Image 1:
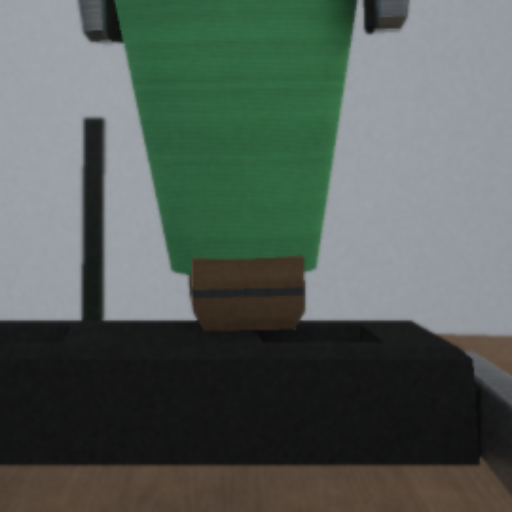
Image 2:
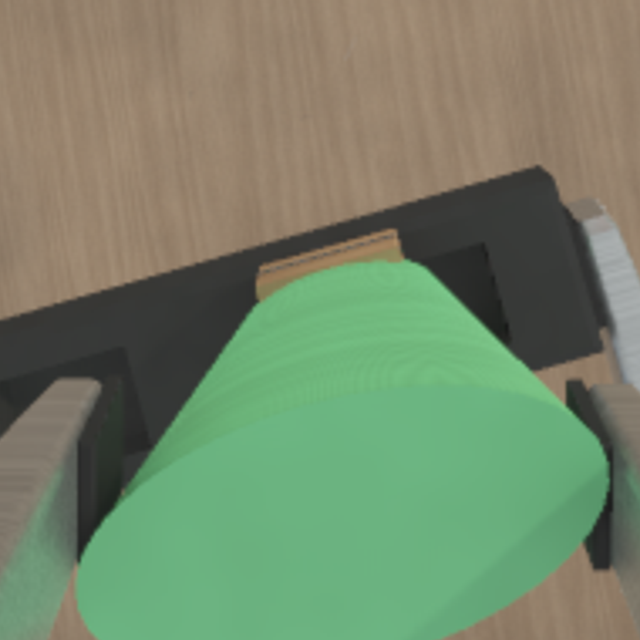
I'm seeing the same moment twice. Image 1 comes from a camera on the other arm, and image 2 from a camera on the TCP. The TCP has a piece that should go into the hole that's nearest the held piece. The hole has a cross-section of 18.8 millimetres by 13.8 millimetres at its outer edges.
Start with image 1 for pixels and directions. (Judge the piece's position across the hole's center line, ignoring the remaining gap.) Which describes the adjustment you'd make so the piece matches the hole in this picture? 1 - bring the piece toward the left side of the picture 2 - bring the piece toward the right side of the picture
2

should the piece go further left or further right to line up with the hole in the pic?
further right

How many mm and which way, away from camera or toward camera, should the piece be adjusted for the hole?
4.7 mm toward the camera.

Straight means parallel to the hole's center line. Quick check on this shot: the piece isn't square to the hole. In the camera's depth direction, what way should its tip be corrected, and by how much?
Toward the camera, 6°

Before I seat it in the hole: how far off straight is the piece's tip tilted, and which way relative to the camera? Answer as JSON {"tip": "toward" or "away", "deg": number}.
{"tip": "away", "deg": 6}
